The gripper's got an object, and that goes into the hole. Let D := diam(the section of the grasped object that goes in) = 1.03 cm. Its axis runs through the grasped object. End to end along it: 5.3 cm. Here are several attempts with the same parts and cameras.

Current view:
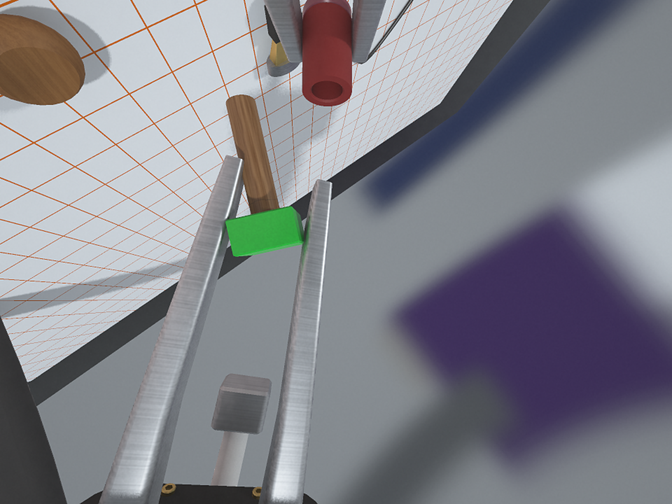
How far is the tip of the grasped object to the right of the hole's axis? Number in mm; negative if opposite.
-29.5
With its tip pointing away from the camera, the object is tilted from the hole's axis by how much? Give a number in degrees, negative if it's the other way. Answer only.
-1
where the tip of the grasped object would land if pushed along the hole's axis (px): [241, 97]
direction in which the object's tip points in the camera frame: [-0.22, -0.98, -0.01]

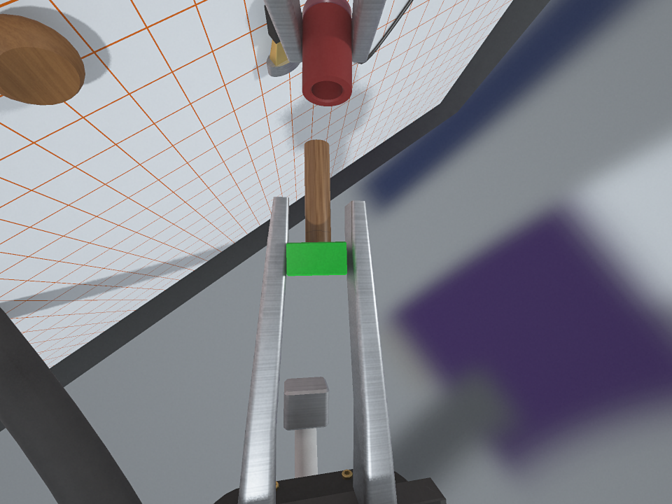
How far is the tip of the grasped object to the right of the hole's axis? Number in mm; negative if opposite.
-3.8
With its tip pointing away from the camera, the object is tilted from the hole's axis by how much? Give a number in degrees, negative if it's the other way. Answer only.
2
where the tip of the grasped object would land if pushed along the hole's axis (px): [316, 120]
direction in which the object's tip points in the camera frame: [-0.02, -1.00, 0.08]

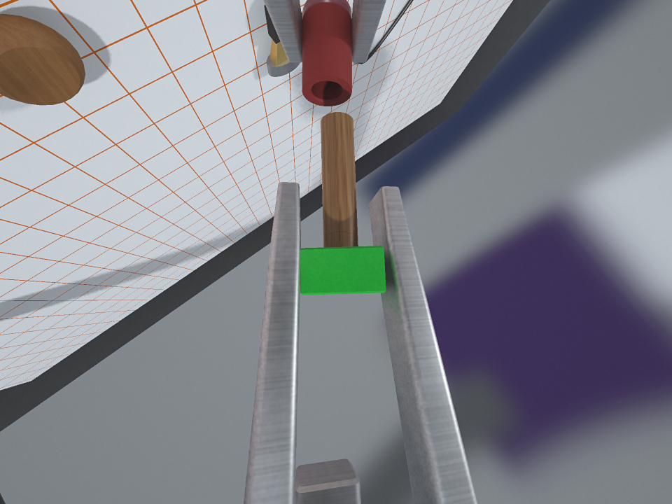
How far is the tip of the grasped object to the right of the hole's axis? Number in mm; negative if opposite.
3.3
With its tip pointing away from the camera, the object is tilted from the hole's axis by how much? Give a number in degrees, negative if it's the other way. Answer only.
5
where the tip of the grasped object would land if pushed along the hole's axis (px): [337, 77]
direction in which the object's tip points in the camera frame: [-0.03, -0.99, 0.12]

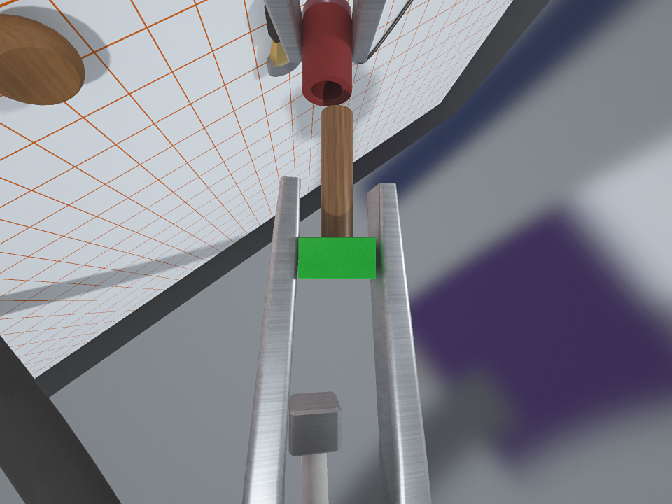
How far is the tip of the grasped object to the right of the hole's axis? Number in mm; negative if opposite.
3.3
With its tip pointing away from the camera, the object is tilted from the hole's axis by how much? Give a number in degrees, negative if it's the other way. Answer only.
0
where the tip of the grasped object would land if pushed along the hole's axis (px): [336, 83]
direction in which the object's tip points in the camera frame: [0.00, -1.00, 0.04]

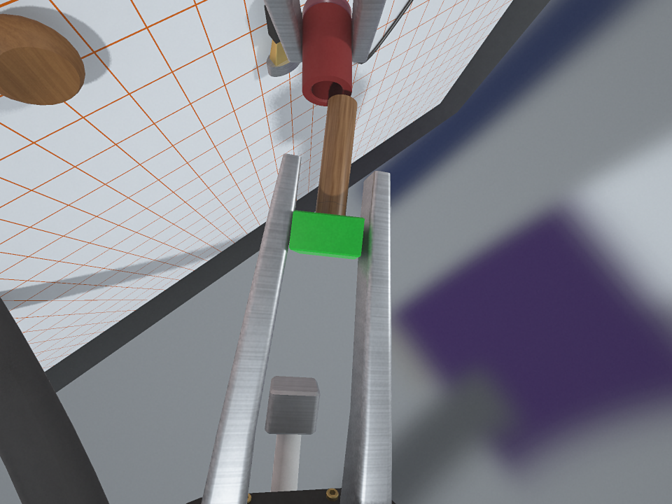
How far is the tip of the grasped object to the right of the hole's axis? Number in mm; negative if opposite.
5.4
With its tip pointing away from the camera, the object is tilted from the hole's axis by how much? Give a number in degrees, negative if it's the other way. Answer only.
1
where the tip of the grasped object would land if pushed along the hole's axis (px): [342, 94]
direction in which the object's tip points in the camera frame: [0.11, -0.99, 0.06]

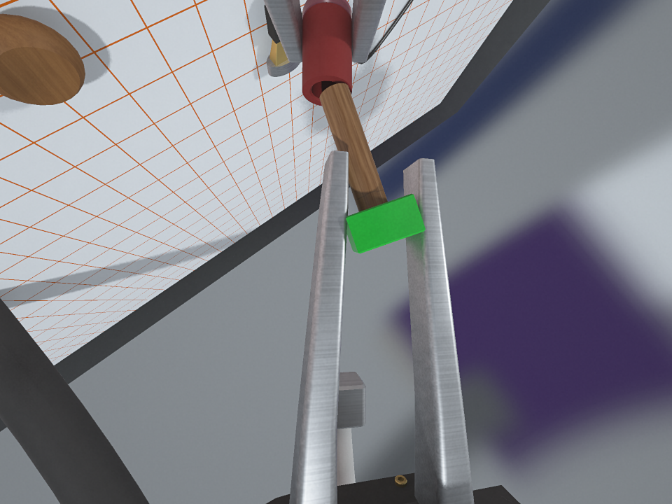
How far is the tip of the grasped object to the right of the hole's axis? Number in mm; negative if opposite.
2.4
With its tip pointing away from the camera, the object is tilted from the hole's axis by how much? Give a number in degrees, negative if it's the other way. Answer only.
-4
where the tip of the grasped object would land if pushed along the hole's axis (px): [334, 87]
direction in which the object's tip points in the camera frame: [-0.33, -0.94, -0.03]

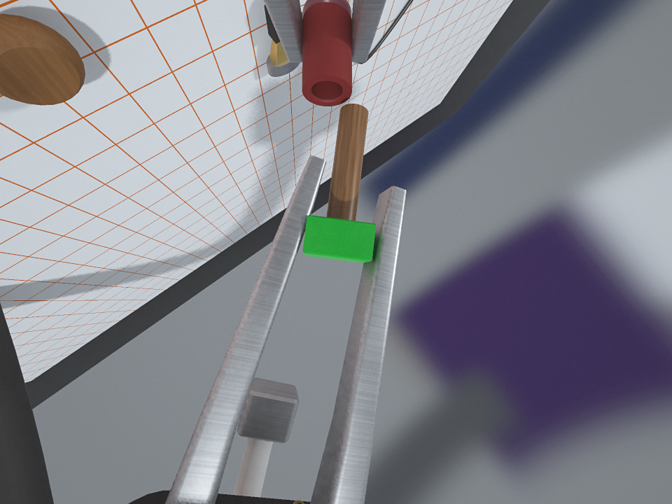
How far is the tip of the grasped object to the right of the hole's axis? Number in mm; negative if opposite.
9.6
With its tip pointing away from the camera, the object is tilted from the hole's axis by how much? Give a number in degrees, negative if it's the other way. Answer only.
2
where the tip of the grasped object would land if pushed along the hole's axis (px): [354, 99]
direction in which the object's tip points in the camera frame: [0.12, -0.99, 0.07]
